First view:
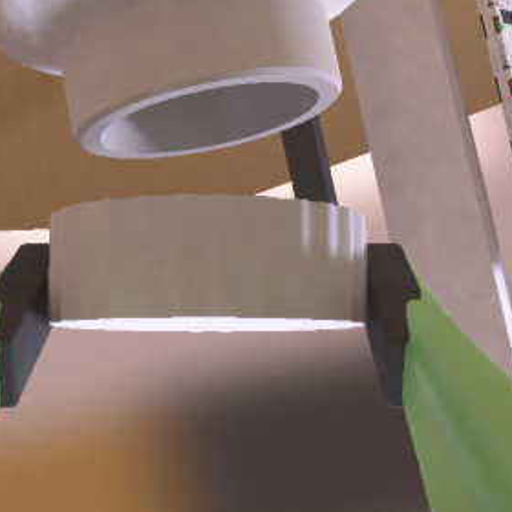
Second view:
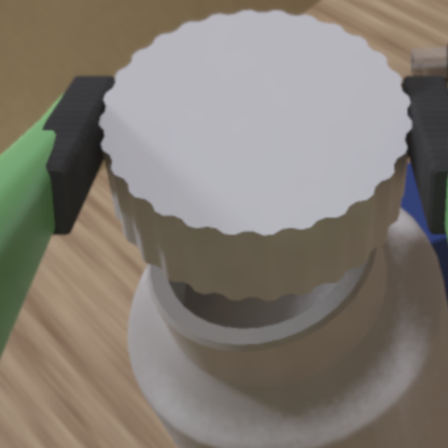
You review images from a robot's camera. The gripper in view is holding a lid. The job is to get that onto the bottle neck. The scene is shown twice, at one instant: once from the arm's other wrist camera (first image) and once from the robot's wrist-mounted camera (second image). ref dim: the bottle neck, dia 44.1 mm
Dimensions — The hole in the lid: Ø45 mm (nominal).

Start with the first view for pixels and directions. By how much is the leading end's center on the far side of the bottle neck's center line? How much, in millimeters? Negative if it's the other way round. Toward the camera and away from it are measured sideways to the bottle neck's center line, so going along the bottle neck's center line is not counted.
2.2
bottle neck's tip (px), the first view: (210, 120)
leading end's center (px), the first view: (208, 220)
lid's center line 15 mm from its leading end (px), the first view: (208, 312)
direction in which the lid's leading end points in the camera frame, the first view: [0.00, -1.00, 0.09]
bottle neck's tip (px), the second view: (259, 243)
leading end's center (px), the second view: (259, 178)
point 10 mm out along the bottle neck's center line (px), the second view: (246, 210)
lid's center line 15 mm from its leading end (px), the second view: (256, 119)
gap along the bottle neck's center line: 15.7 mm
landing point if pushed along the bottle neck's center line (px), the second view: (278, 231)
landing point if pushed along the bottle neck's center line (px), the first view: (189, 128)
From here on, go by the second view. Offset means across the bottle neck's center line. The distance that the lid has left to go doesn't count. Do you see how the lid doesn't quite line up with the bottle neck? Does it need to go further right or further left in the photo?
It needs to go further left.
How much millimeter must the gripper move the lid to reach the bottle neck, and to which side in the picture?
4.1 mm to the left
